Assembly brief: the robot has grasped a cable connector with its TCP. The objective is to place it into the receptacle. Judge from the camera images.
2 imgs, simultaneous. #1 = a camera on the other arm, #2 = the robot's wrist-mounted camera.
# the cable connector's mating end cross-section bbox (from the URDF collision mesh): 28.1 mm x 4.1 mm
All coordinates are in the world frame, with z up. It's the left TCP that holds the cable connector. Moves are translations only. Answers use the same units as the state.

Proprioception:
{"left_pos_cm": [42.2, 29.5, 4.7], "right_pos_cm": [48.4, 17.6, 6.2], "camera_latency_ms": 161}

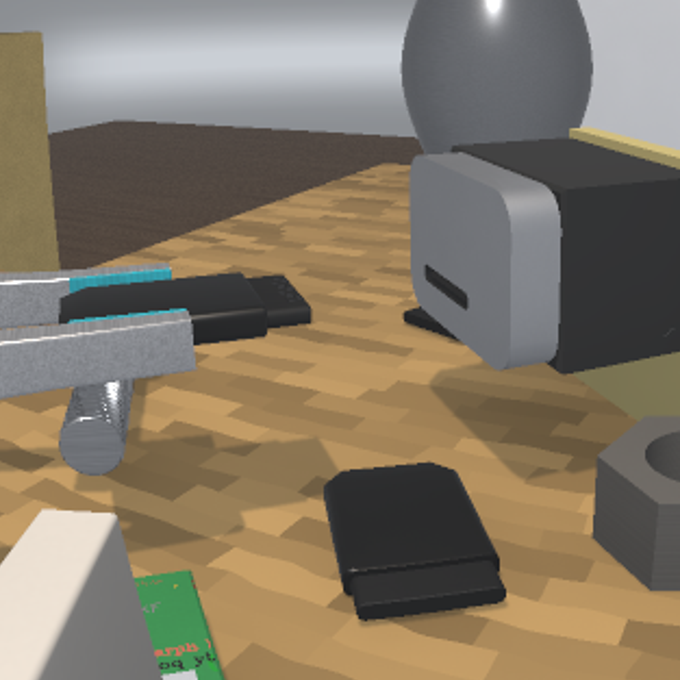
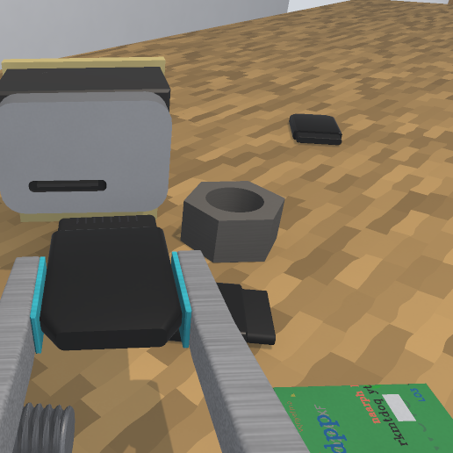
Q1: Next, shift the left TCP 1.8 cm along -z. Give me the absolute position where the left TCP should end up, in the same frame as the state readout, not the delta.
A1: [42.2, 29.5, 2.9]
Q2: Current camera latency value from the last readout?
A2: 161 ms
